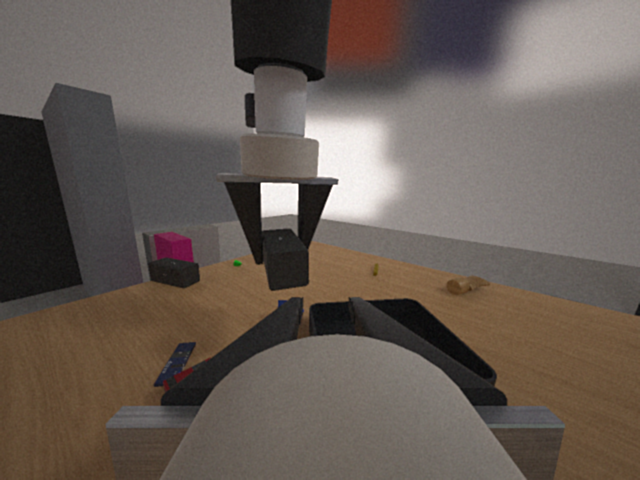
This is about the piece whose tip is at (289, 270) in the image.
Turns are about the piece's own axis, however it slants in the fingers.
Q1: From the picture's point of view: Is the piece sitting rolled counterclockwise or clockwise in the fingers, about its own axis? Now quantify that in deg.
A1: Counterclockwise, 2 deg

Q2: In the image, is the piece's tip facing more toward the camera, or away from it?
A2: Toward
